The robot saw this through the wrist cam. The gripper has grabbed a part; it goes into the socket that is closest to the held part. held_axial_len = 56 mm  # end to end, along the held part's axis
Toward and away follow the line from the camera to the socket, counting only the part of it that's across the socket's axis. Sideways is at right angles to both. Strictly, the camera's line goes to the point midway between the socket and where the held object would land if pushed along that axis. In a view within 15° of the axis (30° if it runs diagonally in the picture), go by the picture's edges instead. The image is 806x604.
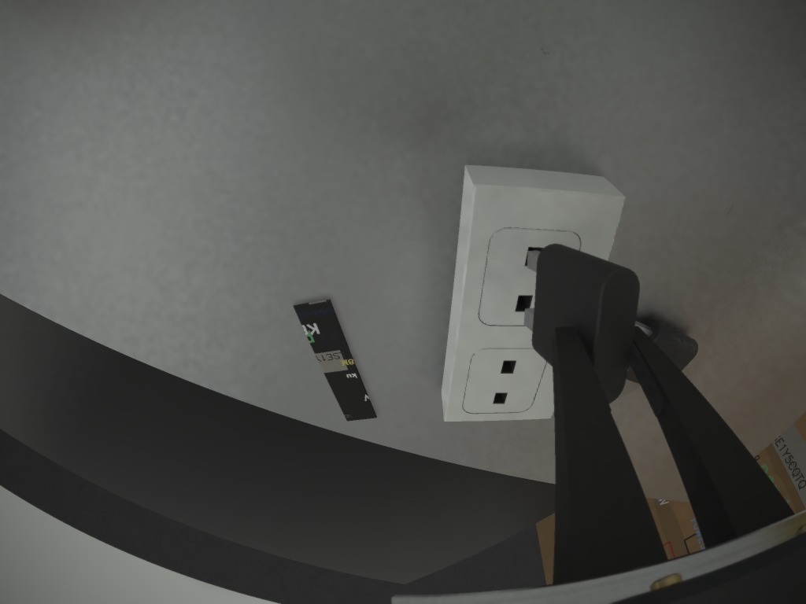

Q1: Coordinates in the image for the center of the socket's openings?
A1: (528, 281)
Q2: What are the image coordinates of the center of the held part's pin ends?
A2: (530, 287)
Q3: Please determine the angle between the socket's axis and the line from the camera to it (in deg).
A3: 37.1°
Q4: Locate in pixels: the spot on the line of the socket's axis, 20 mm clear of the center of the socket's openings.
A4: (541, 312)
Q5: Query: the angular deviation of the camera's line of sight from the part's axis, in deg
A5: 28.8°
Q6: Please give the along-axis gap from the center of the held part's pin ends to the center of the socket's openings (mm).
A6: 7.9 mm
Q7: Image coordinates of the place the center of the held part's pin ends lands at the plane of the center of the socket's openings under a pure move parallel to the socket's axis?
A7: (525, 276)
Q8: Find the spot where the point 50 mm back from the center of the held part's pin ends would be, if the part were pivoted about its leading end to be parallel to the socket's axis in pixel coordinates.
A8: (569, 387)
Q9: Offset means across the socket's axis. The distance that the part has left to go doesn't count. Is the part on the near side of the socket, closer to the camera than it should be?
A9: Yes
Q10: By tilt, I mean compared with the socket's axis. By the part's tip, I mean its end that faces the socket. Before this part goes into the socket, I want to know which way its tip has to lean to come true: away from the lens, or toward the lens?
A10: Toward the lens
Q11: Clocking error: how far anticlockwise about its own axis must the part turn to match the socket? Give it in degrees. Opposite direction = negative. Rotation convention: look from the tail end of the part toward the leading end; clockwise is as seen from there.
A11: -1.2
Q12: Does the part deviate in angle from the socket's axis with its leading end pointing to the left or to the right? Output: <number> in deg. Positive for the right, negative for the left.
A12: -16.4
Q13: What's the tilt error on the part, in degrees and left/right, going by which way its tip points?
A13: 16.4° left
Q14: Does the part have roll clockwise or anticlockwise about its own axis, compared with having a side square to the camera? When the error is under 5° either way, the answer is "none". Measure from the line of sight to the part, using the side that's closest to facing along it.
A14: Anticlockwise
